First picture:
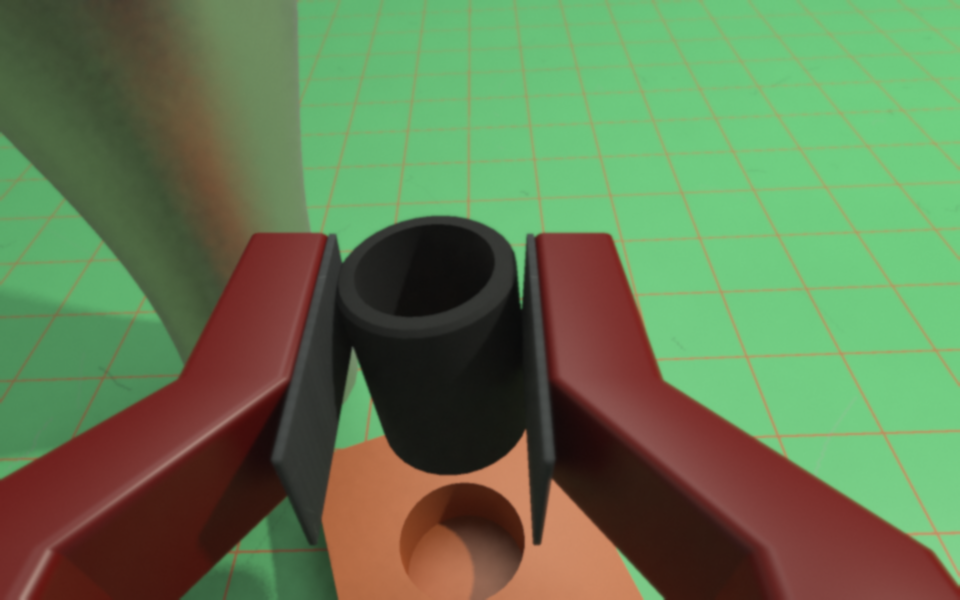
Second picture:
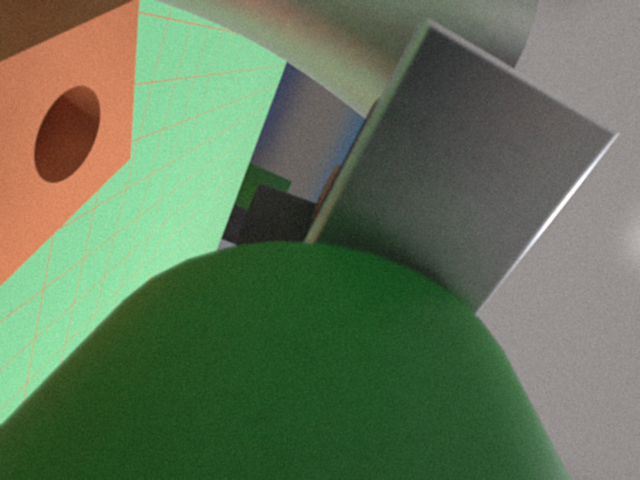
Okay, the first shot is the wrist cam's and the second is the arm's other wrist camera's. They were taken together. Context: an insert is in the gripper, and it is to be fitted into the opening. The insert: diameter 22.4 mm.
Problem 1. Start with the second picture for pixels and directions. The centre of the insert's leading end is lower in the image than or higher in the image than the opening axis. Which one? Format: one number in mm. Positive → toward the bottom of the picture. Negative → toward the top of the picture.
2.9
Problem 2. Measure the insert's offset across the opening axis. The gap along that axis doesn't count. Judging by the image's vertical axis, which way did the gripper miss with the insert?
Down
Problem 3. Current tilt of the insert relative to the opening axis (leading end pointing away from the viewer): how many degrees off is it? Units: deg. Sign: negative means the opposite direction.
0.1
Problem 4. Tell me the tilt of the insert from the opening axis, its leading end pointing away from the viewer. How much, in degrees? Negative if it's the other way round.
0.1
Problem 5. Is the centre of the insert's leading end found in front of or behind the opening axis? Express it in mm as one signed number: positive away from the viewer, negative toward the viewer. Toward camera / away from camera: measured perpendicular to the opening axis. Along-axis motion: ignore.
-1.4
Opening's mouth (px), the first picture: x=462, y=539
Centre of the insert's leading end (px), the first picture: x=456, y=410
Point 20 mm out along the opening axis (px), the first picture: x=455, y=491
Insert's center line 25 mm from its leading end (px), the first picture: x=429, y=288
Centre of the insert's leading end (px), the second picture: x=246, y=223
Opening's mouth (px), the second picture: x=70, y=135
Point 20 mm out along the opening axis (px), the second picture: x=147, y=168
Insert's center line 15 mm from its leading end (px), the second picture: x=300, y=241
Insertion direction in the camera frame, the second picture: [-0.91, -0.39, -0.14]
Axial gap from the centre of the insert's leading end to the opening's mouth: 48.9 mm
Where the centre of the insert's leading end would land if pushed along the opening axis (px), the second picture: x=62, y=145
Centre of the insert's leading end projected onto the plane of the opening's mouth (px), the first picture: x=472, y=550
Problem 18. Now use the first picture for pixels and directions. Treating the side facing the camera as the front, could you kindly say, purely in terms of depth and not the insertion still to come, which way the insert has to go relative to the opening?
Toward the back
